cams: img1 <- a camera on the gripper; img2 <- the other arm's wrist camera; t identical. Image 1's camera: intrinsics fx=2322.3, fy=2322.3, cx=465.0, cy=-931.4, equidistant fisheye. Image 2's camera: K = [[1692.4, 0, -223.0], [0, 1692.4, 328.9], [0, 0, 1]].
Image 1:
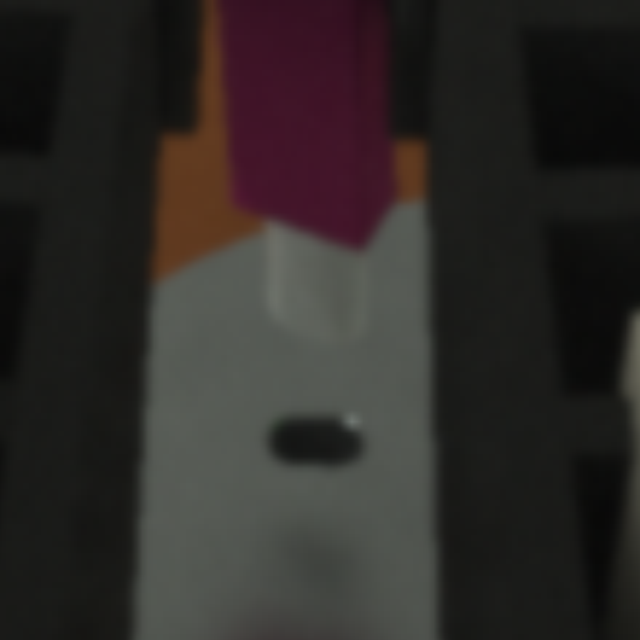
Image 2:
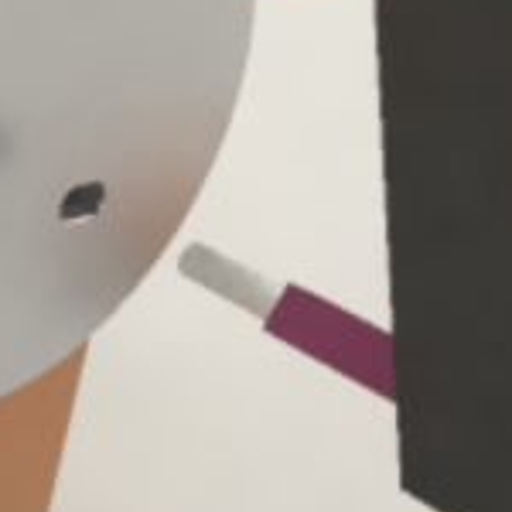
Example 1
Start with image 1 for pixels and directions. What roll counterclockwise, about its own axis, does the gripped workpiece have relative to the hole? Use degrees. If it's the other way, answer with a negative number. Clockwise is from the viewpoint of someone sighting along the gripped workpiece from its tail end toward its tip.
-26
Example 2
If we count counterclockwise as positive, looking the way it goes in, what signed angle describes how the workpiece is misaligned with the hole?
-26°
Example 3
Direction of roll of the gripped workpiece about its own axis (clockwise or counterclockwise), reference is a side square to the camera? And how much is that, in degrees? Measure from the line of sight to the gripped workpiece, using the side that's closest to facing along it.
clockwise, 28°
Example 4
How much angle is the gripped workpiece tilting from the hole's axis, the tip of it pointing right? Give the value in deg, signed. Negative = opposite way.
+3
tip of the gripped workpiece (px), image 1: [319, 318]
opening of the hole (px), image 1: [316, 440]
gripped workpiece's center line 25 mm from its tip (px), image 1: [308, 63]
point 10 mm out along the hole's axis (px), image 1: [319, 361]
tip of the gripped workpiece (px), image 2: [195, 260]
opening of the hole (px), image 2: [83, 202]
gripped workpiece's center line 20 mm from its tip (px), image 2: [361, 350]
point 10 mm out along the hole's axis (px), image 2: [151, 241]
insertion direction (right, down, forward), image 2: [-0.59, -0.45, 0.67]
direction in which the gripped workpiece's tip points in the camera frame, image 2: [-0.62, -0.45, 0.64]
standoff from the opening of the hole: 15.8 mm
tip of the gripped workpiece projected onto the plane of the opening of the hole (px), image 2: [84, 198]
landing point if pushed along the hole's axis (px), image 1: [315, 446]
